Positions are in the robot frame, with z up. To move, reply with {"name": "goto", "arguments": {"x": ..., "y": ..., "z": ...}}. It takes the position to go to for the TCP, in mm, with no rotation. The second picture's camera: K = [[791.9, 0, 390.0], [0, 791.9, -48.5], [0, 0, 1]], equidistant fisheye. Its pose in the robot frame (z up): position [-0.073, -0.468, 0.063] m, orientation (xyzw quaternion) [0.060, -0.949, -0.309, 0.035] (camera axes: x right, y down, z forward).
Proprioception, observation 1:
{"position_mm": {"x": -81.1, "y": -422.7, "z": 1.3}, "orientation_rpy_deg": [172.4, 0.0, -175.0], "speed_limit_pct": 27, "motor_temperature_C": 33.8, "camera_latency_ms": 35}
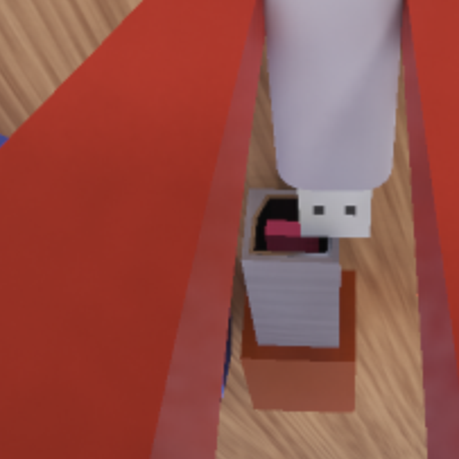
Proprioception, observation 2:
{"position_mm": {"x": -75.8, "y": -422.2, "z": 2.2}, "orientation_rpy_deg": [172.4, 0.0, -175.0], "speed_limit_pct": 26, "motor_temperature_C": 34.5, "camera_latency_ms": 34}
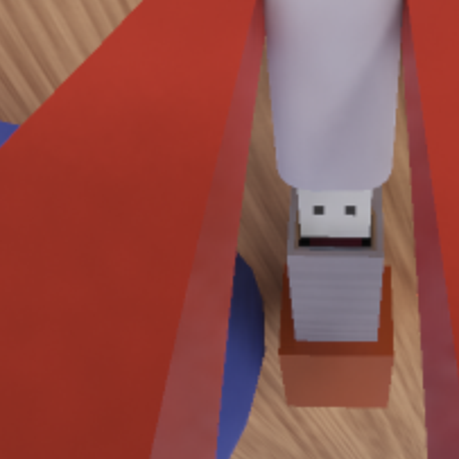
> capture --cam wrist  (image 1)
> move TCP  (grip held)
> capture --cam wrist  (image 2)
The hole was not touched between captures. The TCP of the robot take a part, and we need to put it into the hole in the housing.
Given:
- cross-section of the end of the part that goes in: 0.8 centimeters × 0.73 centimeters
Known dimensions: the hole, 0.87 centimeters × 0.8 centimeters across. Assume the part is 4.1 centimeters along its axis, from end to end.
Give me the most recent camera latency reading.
34 ms

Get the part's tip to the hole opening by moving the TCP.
{"name": "goto", "arguments": {"x": -76.0, "y": -420.5, "z": 2.0}}
